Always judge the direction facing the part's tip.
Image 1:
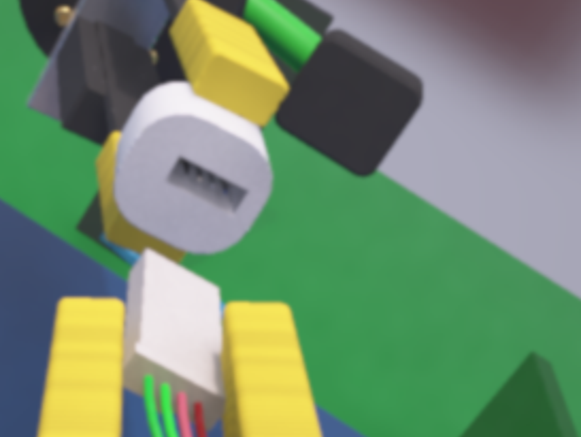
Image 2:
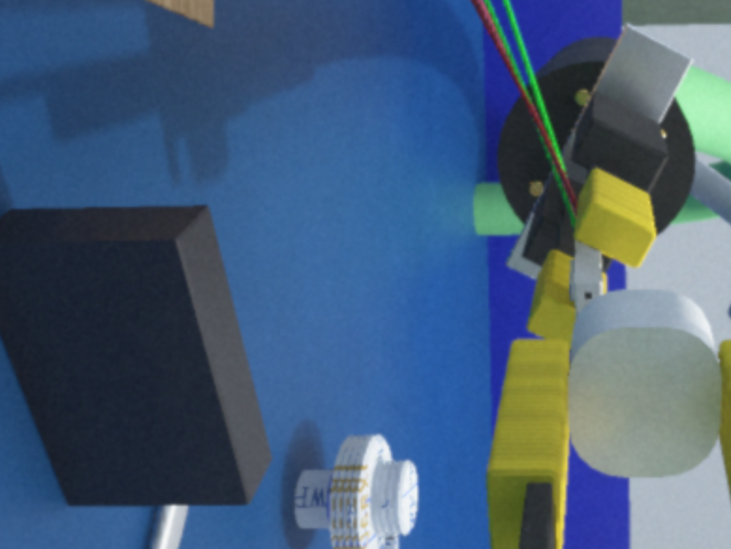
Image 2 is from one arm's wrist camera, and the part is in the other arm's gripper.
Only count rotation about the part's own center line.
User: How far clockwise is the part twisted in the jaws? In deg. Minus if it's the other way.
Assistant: -30
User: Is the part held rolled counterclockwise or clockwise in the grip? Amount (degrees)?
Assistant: 30° counterclockwise
